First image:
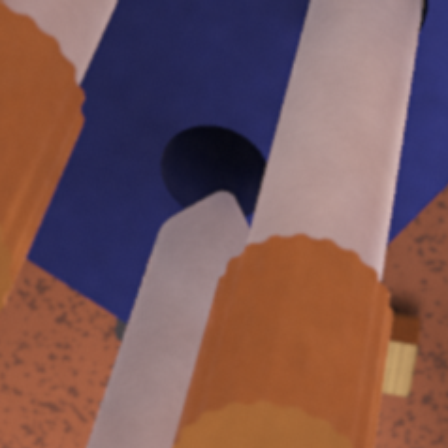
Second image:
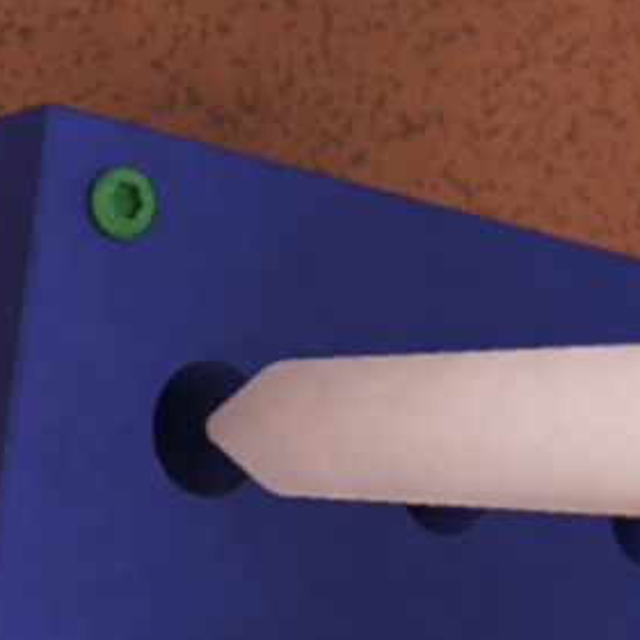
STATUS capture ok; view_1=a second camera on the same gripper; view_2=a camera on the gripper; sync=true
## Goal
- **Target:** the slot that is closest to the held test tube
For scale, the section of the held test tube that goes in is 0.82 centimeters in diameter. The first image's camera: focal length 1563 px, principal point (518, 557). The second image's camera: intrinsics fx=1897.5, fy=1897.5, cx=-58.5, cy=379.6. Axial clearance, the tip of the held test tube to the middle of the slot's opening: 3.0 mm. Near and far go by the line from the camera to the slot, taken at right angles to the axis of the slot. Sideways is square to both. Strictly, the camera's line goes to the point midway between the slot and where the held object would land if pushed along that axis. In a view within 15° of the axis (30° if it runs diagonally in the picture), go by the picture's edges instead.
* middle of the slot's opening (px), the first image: (215, 174)
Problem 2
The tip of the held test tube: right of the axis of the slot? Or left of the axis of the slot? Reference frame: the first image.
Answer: right
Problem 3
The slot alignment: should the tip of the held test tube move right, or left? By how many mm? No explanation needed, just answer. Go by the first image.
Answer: 1.3 mm left
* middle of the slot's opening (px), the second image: (209, 428)
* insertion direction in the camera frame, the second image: [-0.46, 0.02, 0.89]
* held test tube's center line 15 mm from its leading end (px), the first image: (191, 312)
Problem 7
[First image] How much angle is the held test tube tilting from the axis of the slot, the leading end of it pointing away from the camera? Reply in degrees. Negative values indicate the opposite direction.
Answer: 0
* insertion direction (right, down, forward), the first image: [0.03, -0.71, 0.70]
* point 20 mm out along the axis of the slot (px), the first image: (171, 320)
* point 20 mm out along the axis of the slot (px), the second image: (417, 429)
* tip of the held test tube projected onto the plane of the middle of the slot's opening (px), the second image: (193, 427)
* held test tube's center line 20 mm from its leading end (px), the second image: (436, 428)
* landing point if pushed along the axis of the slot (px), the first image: (229, 182)
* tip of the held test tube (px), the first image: (223, 202)
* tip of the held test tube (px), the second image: (220, 427)
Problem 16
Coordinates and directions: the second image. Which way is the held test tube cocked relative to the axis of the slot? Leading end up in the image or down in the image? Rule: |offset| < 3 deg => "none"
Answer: none
